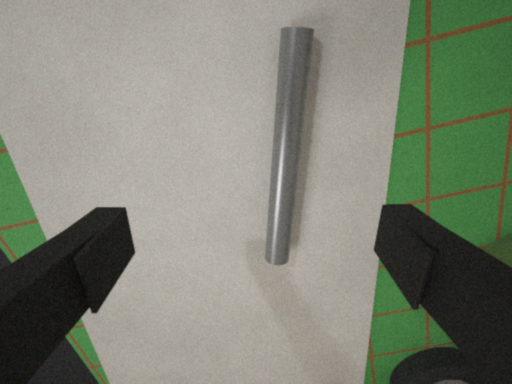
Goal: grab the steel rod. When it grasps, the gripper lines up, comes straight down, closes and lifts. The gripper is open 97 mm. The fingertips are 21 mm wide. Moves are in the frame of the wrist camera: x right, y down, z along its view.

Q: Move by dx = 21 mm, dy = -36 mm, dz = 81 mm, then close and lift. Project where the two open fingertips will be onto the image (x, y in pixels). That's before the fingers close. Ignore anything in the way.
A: (214, 161) and (357, 160)

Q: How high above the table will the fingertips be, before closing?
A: 9 mm

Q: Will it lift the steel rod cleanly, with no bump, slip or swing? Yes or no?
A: Yes
